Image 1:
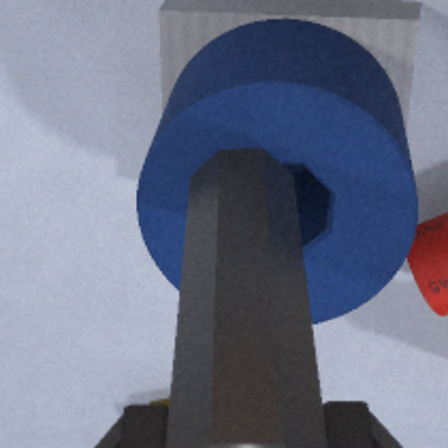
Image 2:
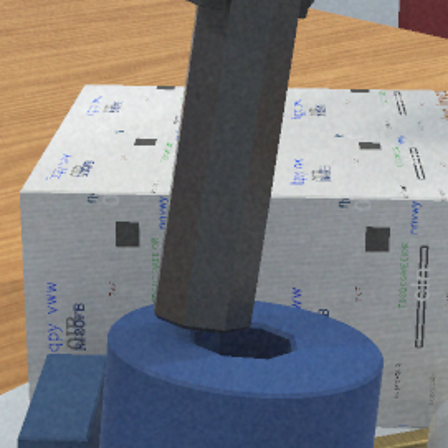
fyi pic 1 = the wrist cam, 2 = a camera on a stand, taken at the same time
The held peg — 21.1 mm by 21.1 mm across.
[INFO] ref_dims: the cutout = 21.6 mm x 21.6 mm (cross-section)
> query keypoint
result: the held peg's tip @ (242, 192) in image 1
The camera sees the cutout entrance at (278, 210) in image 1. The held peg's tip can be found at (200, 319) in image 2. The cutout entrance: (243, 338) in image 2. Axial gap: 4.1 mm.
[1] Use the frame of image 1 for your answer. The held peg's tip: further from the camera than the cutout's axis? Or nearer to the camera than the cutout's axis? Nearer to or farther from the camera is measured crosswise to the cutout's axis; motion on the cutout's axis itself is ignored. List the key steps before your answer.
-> Image 1: tip at (242, 192), cutout at (278, 210)
Image 2: tip at (200, 319), cutout at (243, 338)
Let g be the gap along the axis, d the offset away from image 1's camera, and s the offset to the right in image 1
s ≈ -8.1 mm
In image 1 it looks -3.0 mm out along the axis: 0.49 g + 0.87 d + 0.04 s = -3.0
In image 2 it looks 3.3 mm out along the axis: 0.94 g - 0.24 d + 0.23 s = 3.3
Solving: g = 4.1 mm, d = -5.4 mm
Answer: Nearer
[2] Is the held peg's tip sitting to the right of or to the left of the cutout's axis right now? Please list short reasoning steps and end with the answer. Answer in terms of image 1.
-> Tip at (242, 192), cutout at (278, 210)
Gap along the axis ≈ 4.1 mm
Pushed straight in, it lands at (243, 183)
Its miss has a component of 38.2 px to the left
Scale that way ≈ 4.69 px/mm
Offset = 38.2 / 4.69 = 8.1 mm
Answer: Left
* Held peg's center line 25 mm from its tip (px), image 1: (243, 256)
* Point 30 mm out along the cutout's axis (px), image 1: (271, 289)
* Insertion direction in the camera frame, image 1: [0.08, -0.48, 0.87]
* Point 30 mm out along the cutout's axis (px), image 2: (256, 207)
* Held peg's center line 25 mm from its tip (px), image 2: (217, 208)
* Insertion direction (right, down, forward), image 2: [-0.09, 0.97, 0.23]
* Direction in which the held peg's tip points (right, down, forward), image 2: [-0.15, 0.98, 0.16]
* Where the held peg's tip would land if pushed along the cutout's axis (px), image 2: (199, 337)
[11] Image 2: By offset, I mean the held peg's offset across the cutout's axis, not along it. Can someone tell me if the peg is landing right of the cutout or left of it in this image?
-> It's landing left of it.
